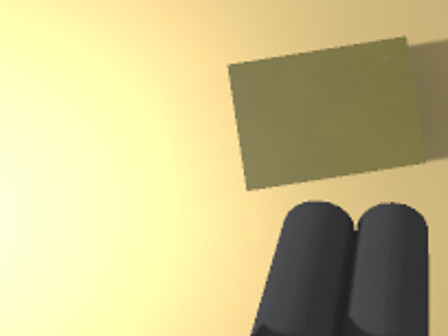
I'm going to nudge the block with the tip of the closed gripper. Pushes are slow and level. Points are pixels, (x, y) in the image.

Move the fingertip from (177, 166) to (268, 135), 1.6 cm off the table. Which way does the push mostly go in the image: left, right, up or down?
right

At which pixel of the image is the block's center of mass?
(331, 115)

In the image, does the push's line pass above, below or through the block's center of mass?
Through it

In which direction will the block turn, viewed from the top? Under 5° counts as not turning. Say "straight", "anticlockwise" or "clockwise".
straight
